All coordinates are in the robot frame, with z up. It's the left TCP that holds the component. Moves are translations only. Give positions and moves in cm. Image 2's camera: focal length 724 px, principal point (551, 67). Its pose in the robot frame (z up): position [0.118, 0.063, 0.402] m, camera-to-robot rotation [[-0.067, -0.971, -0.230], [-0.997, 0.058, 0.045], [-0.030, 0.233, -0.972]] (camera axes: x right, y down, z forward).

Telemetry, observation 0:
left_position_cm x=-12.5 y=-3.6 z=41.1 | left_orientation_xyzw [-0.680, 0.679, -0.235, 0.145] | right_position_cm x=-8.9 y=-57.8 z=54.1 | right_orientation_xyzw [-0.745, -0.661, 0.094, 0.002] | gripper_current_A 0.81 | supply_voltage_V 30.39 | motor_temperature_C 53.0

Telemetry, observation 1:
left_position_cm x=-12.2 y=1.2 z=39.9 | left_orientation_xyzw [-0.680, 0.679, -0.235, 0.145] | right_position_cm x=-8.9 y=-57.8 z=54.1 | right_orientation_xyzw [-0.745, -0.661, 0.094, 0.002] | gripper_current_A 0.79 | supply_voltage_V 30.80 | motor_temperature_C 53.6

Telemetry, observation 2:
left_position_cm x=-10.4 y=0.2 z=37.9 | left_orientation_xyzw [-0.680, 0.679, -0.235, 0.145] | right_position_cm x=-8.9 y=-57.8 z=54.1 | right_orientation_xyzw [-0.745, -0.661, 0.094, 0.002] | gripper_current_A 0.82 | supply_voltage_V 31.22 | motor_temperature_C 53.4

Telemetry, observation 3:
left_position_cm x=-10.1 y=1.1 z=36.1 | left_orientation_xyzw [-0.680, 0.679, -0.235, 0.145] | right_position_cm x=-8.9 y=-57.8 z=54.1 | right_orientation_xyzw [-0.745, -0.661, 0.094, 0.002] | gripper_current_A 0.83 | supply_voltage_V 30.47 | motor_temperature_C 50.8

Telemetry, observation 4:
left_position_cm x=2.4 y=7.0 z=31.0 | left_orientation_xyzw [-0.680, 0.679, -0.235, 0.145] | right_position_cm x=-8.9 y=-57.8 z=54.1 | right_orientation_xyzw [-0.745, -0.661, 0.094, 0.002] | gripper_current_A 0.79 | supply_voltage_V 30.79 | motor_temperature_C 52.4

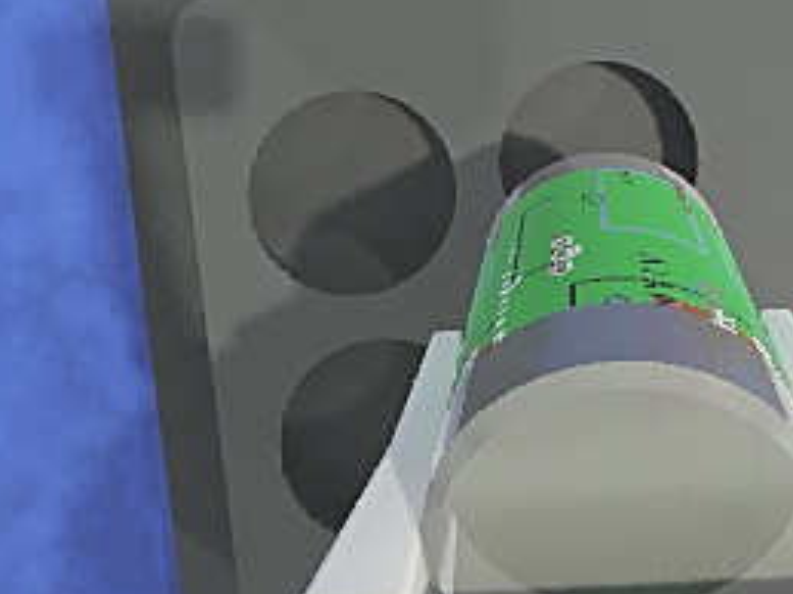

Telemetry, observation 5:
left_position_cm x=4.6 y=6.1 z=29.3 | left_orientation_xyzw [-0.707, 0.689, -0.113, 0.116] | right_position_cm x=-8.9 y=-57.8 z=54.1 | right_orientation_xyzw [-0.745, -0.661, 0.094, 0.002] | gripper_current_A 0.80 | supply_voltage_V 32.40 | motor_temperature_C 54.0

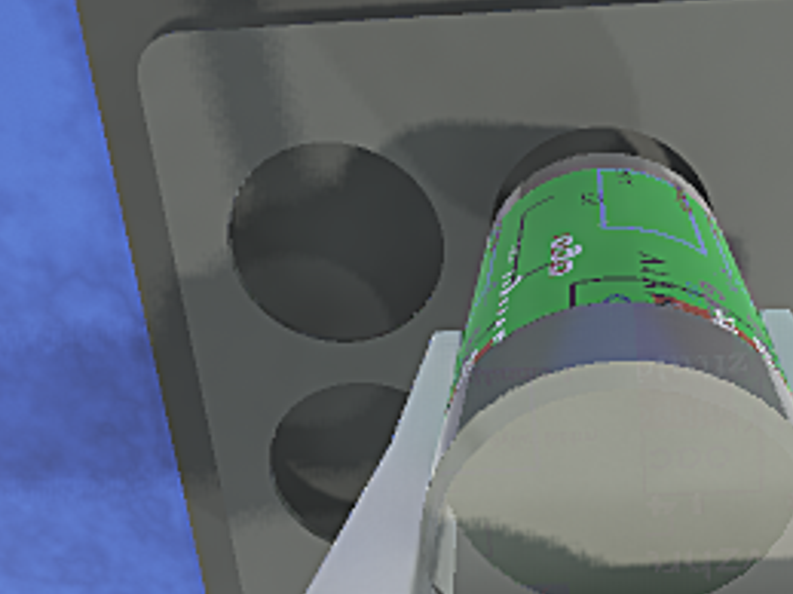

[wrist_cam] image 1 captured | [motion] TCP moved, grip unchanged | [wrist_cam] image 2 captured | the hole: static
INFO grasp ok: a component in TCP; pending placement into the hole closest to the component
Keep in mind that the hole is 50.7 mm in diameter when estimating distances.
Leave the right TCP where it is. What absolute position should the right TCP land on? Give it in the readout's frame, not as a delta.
x=-8.9 y=-57.8 z=54.1
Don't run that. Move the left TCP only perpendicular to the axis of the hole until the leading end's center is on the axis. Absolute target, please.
x=4.6 y=6.1 z=29.3
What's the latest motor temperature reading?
54.0 C
